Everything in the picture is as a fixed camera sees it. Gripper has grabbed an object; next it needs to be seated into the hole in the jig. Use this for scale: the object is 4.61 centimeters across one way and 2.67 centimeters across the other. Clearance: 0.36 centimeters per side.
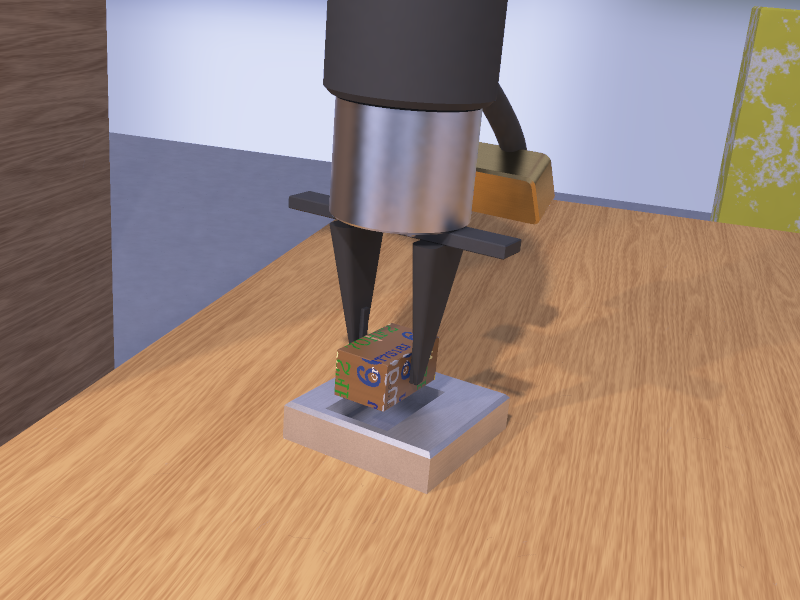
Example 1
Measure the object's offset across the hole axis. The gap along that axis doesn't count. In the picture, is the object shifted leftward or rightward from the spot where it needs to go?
It's shifted leftward.
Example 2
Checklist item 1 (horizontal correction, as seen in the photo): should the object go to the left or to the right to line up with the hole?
Right
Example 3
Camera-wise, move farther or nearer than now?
Farther
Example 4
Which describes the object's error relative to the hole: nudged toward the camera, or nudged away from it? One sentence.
It's nudged toward the camera.
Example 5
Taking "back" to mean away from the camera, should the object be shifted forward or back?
back
